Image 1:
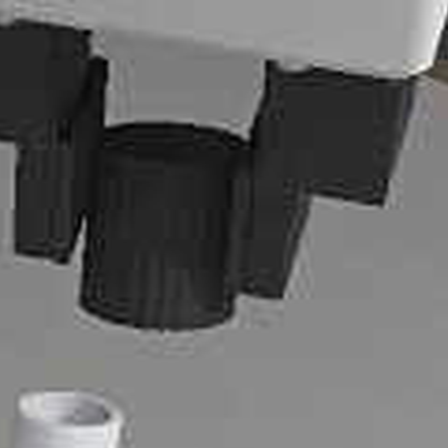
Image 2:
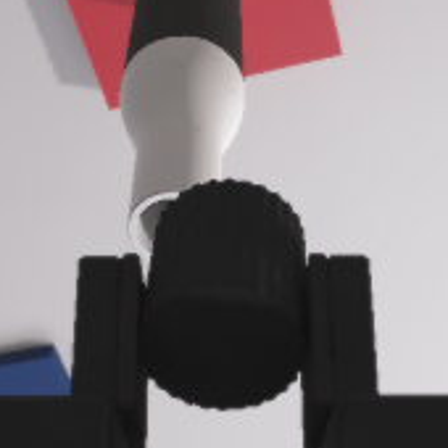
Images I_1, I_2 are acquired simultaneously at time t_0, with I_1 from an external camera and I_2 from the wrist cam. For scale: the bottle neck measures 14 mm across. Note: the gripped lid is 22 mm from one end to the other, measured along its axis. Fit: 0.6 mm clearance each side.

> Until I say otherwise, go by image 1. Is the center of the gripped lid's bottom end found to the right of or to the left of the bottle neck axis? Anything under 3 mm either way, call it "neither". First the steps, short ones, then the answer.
Leading end at (156, 306), bottle neck at (68, 409)
Gap along the axis ≈ 13.2 mm
Pushed straight on, it lands at (141, 402)
Its miss has a component of 71.3 px right
Scale that way ≈ 7.66 px/mm
Offset = 71.3 / 7.66 = 9.3 mm
So: Right

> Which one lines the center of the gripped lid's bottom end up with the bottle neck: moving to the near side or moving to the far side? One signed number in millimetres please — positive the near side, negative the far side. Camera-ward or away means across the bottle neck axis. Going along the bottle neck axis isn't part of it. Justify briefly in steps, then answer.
Image 1: leading end at (156, 306), bottle neck at (68, 409)
Image 2: leading end at (230, 241), bottle neck at (173, 229)
Let g be the gap along the axis, d the offset away from image 1's camera, and s the offset to the right in image 1
s ≈ 9.3 mm
In image 1 it looks 14.6 mm out along the axis: 0.94 g + 0.34 d = 14.6
In image 2 it looks 1.1 mm out along the axis: 0.6 g - 0.78 d - 0.18 s = 1.1
Solving: g = 13.2 mm, d = 6.6 mm
So: +6.6

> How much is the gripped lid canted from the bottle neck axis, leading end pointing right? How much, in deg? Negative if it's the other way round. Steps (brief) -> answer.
Leading end at (156, 306)
20 mm back along its center line: (171, 155)
If it were straight, that would be at (179, 156)
The difference has a component of 8.8 px left
At about 7.88 px/mm, that's 8.8 / 7.88 = 1.1 mm
Its tail end leans asin(1.1 / 20) = 3° that way, so its leading end points right
So: +3
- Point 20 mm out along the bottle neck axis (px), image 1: (90, 262)
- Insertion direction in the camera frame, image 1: [-0.09, 0.88, 0.47]
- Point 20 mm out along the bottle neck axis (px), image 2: (168, 318)
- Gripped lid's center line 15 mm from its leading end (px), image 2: (224, 314)
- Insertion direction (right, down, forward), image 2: [-0.01, -0.67, 0.74]
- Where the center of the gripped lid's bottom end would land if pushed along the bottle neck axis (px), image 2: (229, 186)

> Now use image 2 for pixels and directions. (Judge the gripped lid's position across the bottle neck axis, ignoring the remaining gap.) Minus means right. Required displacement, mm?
8.0 mm

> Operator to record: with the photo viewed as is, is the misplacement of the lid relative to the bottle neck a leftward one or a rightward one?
Rightward
